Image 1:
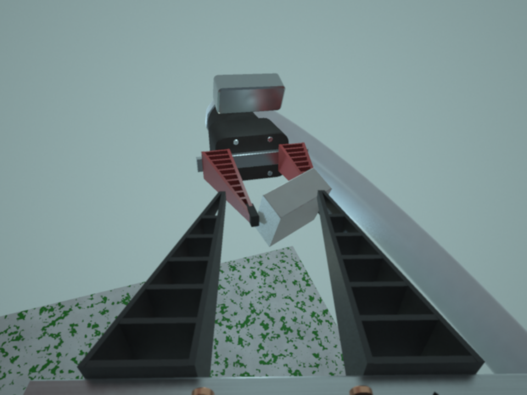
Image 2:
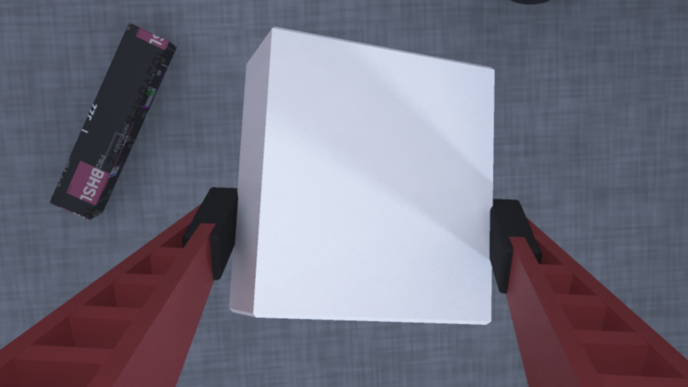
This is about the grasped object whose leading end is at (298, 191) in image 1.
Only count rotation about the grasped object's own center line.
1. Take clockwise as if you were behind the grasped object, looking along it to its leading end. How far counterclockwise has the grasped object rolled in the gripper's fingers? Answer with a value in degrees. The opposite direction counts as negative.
-23
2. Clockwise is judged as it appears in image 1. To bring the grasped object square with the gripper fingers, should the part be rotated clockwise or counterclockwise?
clockwise
